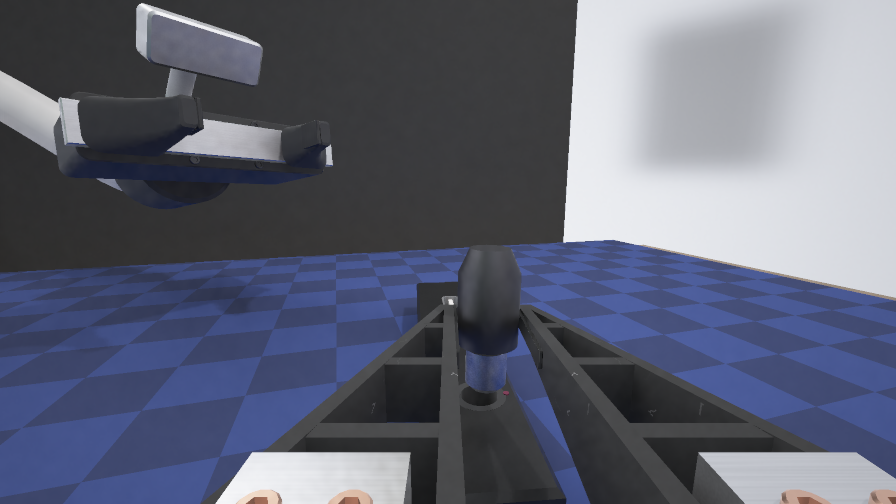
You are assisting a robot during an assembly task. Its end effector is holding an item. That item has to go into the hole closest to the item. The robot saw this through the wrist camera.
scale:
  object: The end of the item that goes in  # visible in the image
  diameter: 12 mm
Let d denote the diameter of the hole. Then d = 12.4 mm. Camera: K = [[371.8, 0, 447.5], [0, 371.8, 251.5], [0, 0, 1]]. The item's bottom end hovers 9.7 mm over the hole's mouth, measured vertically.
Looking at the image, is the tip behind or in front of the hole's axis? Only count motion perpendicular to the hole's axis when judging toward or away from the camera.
In front

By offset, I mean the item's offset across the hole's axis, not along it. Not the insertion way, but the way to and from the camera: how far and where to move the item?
10 mm farther from the camera

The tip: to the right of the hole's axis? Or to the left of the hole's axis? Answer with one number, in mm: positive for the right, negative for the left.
2

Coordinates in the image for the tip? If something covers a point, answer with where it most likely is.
(485, 385)

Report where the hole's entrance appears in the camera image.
(479, 395)

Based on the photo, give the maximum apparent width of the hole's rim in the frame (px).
37 px

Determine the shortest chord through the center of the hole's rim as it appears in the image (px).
21 px

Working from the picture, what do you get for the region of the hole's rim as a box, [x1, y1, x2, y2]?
[460, 384, 498, 406]

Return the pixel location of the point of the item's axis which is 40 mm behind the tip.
(490, 253)

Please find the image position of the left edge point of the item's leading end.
(470, 384)

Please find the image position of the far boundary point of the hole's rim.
(479, 385)

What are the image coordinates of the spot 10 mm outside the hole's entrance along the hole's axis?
(479, 367)

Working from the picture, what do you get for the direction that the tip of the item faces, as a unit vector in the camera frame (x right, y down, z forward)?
[-0.02, 0.98, 0.18]

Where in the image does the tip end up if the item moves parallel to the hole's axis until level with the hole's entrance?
(484, 414)
